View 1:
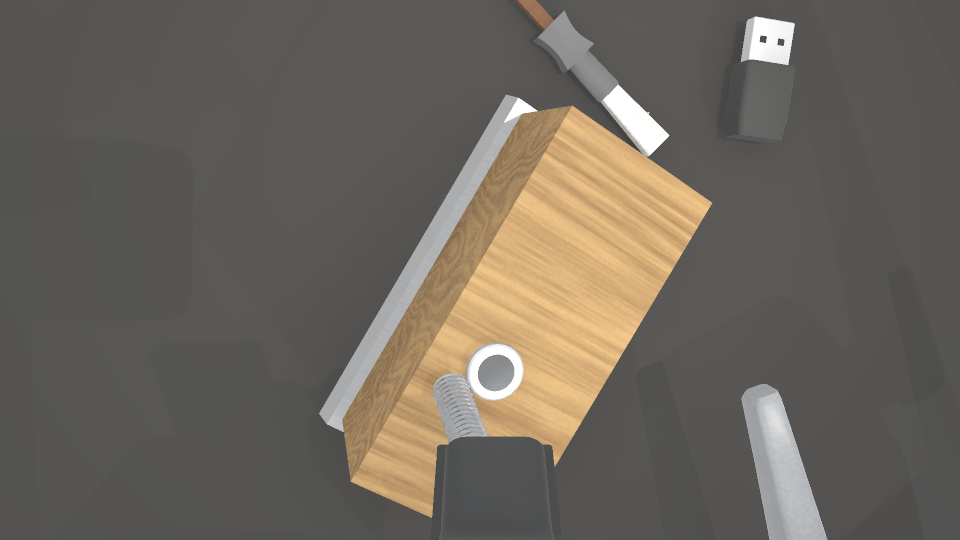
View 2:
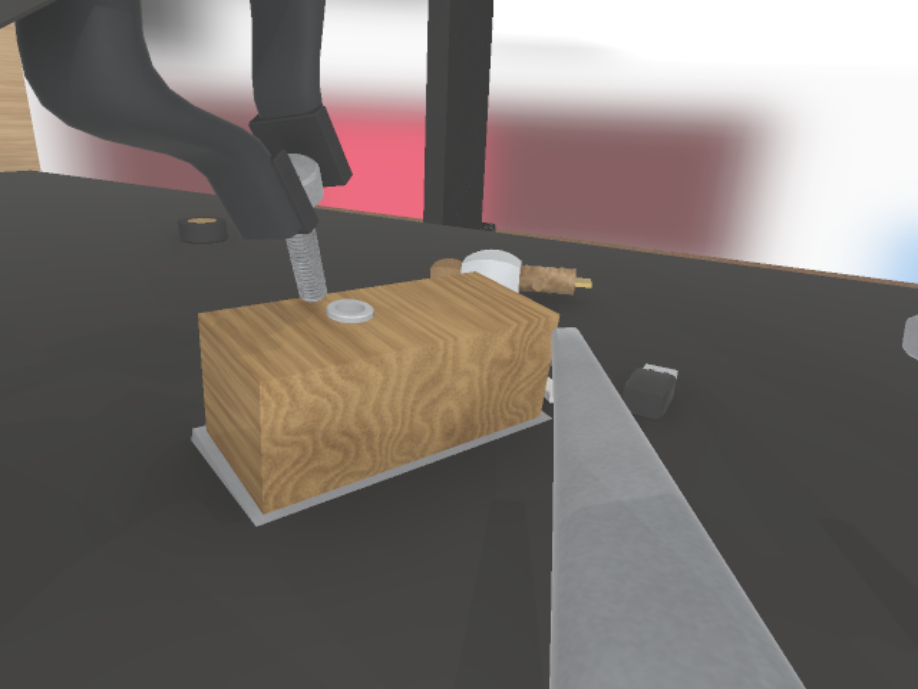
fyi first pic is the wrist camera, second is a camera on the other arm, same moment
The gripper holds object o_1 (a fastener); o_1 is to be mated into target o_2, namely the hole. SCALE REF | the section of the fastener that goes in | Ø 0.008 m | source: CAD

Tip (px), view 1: (449, 386)
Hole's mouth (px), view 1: (496, 373)
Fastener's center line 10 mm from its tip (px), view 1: (461, 418)
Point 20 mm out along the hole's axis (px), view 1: (523, 404)
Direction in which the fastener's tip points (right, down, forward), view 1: [-0.26, -0.53, 0.81]
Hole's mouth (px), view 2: (350, 307)
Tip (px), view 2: (313, 293)
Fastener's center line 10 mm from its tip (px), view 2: (307, 265)
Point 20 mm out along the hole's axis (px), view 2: (352, 238)
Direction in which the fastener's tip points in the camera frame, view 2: [-0.01, 0.68, 0.73]
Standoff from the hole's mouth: 2.2 mm
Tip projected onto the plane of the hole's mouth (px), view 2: (313, 300)
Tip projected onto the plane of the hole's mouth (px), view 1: (447, 383)
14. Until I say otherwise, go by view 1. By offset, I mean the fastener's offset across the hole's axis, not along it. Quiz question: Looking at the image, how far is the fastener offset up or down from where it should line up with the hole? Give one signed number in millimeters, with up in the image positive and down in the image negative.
-1.5 mm
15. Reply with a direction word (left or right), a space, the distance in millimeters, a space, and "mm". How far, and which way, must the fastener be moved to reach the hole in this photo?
right 10.9 mm
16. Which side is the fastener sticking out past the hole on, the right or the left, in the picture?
left
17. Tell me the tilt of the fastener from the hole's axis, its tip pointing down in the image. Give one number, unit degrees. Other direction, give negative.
-22.4
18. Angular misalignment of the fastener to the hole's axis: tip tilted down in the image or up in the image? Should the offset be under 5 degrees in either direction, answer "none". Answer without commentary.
Up
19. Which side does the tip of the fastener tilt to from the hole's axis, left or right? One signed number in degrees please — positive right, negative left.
-2.5
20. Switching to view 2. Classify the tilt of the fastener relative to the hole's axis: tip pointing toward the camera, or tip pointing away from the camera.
Away
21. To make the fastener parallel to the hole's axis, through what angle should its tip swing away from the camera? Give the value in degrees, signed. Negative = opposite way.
-20.8
